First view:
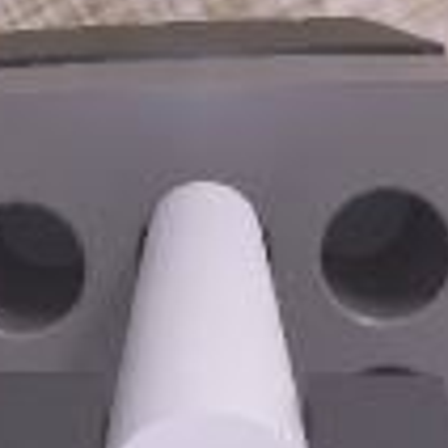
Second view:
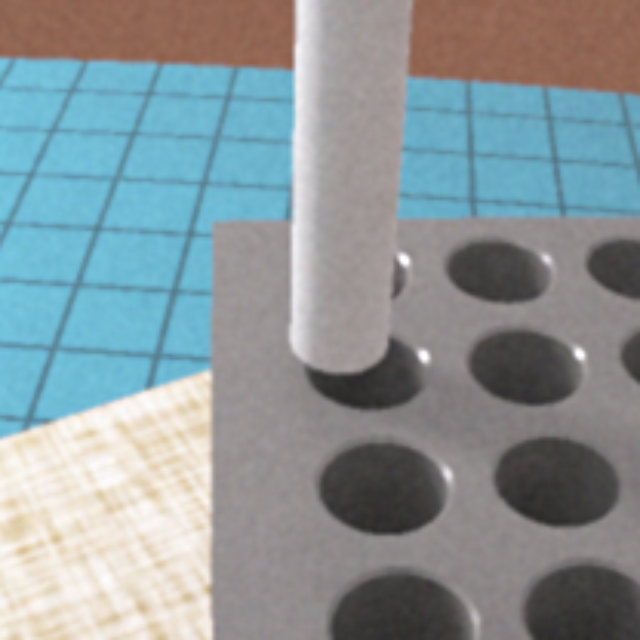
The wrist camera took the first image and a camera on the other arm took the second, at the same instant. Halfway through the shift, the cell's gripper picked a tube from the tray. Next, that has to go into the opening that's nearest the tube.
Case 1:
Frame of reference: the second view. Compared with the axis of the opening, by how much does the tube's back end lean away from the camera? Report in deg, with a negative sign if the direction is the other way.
0.0

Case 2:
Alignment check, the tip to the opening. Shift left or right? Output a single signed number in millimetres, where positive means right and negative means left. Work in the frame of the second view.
5.0

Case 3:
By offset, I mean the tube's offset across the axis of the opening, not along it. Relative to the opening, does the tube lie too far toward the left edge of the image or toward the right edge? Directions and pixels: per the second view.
It lies too far toward the left edge.
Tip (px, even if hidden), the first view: [204, 235]
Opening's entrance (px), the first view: [202, 262]
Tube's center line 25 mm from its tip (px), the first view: [204, 276]
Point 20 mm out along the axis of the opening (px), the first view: [202, 296]
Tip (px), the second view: [339, 345]
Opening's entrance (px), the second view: [368, 367]
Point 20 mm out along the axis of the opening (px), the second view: [374, 270]
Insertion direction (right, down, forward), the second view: [-0.03, 0.78, 0.62]
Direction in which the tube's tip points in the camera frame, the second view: [-0.03, 0.78, 0.62]
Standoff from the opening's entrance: 4.5 mm
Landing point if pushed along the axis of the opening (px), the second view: [338, 366]
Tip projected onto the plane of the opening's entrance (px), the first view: [204, 229]
